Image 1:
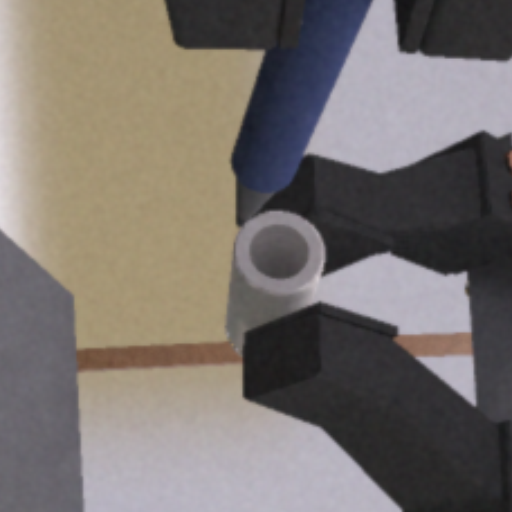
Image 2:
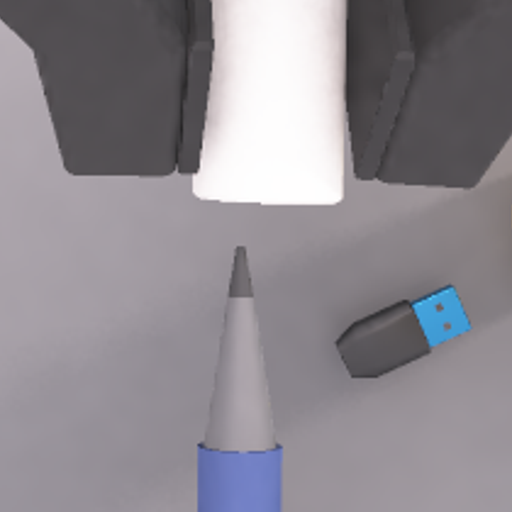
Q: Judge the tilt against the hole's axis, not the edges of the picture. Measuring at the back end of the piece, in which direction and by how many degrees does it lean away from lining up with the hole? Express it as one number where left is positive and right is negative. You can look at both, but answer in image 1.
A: -6°
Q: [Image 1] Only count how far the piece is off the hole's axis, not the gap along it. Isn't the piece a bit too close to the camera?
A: No
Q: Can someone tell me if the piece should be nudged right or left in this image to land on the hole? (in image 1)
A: It should be nudged right.
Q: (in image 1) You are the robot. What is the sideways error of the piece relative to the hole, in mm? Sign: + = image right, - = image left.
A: -6 mm
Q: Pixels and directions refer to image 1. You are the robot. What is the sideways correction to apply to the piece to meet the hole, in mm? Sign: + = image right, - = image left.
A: +6 mm
